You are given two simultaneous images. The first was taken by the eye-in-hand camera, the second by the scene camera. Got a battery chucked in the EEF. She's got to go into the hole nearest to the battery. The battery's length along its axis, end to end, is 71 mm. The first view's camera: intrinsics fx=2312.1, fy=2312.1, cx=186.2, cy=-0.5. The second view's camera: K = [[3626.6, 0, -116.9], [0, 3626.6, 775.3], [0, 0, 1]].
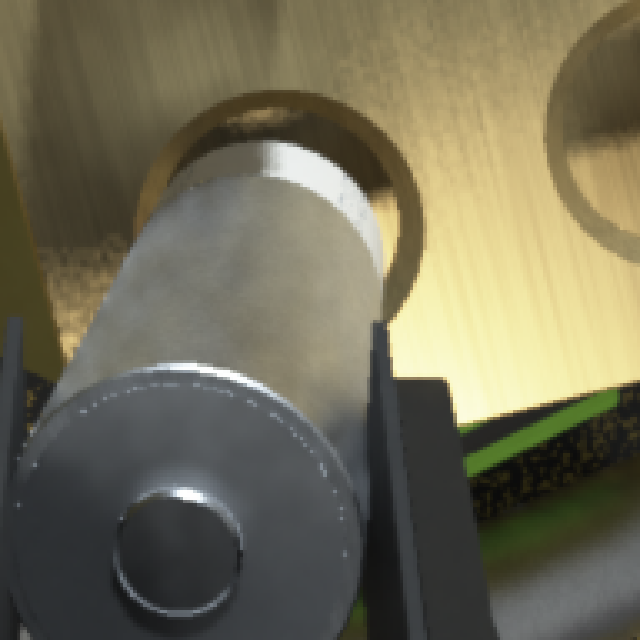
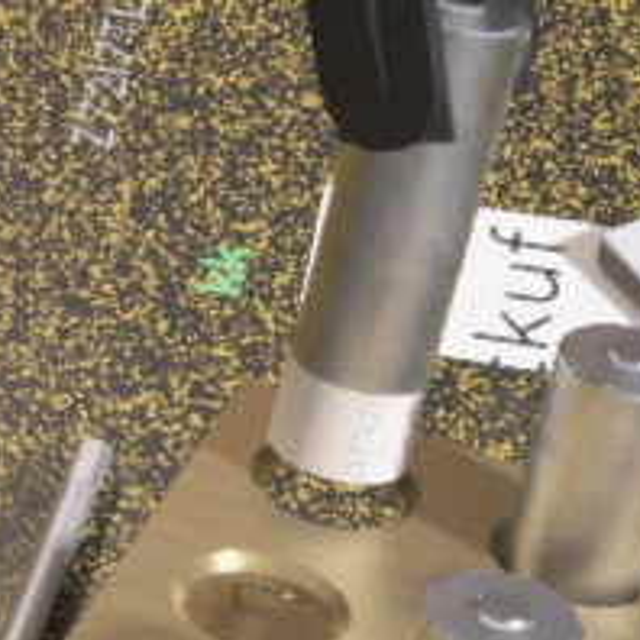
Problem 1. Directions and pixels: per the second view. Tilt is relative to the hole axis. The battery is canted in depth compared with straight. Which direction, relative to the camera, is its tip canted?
Toward the camera

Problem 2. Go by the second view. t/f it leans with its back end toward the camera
false

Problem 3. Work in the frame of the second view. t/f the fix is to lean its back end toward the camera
true

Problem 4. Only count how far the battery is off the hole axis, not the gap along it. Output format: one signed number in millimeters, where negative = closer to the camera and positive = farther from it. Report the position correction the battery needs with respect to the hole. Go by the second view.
-2

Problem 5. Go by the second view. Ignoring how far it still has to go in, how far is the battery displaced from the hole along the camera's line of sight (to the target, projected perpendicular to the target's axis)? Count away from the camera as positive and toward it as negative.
+2 mm

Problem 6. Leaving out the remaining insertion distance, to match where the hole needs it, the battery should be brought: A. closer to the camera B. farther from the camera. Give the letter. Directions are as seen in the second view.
A

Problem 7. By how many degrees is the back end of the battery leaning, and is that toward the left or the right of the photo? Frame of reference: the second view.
2°, toward the right.

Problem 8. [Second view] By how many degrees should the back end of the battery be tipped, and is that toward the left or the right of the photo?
2°, toward the left.

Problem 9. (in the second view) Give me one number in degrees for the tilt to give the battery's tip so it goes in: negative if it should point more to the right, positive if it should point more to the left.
-2°

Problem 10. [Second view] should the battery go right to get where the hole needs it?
yes

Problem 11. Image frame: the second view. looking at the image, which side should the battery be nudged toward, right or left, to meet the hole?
right
